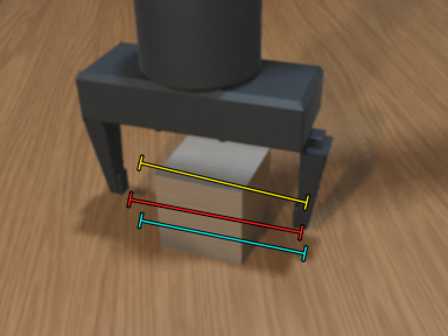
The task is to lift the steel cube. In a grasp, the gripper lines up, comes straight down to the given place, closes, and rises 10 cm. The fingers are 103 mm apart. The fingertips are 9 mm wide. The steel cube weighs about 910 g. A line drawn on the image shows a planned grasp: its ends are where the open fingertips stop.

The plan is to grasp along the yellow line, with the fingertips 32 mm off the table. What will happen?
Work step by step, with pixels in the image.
Open fingertips: (140, 162) and (306, 202)
Way in: clear.
The fingers overlap it by 17 mm from their tips.
Width at the pads: 49 mm
Once gripped, the pads press on it head-on.
Weight: about 910 g
Center of mass: (215, 196), 4 mm horizontally from the middle of where it's gripped
The pads can hold that.
Answer: It's held firmly, and lifts cleanly.
